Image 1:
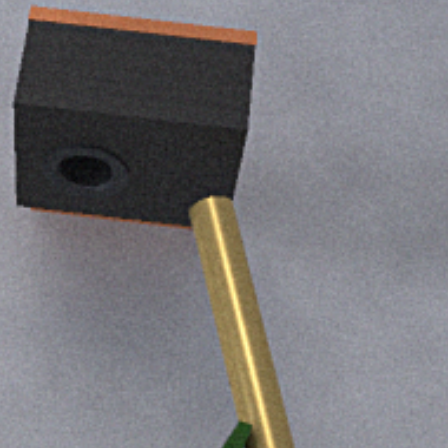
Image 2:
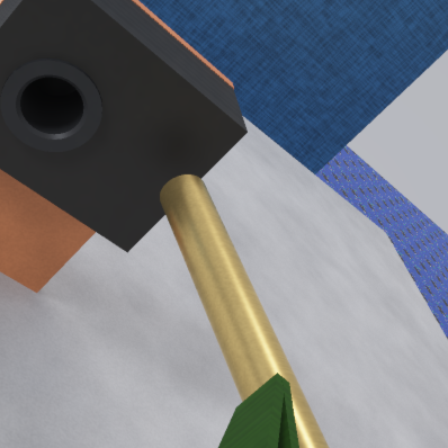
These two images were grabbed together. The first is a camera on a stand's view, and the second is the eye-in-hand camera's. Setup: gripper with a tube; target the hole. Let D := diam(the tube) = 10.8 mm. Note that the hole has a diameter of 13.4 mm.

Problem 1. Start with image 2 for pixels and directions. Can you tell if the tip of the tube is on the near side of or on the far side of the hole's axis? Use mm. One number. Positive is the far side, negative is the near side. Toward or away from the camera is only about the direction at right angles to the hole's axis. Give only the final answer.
16

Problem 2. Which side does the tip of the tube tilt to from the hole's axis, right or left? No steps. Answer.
Left

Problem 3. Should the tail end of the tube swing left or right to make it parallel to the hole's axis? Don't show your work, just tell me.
Left

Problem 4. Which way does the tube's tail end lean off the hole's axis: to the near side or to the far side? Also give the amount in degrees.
11° to the far side

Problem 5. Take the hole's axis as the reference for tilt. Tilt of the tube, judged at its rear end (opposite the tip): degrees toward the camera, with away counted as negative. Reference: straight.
-11°

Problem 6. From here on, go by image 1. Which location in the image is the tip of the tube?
(211, 209)

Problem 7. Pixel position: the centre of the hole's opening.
(85, 173)

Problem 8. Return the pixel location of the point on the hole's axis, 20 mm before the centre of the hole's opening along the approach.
(75, 241)

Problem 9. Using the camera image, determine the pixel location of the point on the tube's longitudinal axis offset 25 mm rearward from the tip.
(233, 298)

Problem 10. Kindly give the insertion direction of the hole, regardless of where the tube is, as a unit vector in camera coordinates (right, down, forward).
[0.13, -0.87, 0.48]

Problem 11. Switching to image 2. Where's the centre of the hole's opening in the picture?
(52, 107)

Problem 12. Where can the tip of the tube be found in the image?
(182, 193)

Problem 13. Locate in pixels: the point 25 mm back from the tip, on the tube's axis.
(217, 271)

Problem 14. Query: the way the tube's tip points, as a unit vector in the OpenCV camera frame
[-0.35, -0.70, 0.62]

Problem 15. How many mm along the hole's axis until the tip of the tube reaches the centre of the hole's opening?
10 mm

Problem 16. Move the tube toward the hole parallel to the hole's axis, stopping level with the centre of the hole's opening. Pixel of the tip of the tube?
(179, 171)

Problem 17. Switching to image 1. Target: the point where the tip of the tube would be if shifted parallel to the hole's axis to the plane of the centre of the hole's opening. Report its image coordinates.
(214, 174)
